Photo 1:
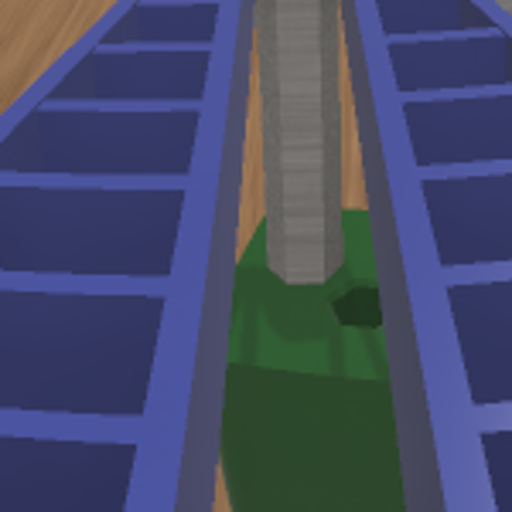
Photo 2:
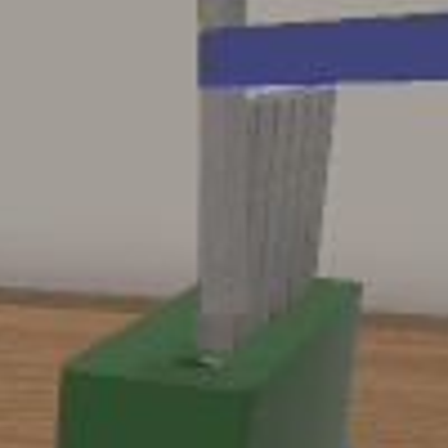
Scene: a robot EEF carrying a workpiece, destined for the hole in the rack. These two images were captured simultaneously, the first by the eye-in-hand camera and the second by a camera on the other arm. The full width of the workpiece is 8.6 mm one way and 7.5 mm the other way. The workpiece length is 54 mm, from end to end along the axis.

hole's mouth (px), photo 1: [365, 302]
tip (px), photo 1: [305, 268]
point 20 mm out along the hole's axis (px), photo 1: [354, 176]
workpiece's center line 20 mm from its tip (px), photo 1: [301, 121]
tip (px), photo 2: [222, 316]
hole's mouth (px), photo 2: [194, 361]
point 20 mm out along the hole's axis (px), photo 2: [204, 247]
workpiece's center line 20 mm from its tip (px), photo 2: [222, 195]
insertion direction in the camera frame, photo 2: [-0.03, 0.95, 0.29]
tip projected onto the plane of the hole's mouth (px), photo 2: [217, 371]
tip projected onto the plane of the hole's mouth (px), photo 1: [311, 325]
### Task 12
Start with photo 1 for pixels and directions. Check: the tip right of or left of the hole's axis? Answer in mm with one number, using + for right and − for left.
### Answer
-6.8
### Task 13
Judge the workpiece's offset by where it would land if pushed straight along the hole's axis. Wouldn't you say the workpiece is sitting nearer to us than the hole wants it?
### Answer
Yes
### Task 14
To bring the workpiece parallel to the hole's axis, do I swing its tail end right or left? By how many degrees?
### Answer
left, 4°
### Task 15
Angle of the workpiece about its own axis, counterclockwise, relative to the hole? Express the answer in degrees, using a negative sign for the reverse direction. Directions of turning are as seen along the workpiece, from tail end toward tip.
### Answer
17
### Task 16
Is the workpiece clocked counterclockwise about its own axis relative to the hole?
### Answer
yes
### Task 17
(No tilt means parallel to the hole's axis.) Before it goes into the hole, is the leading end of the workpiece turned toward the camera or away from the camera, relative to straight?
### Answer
toward
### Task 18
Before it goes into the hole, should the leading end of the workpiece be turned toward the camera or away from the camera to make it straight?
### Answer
away
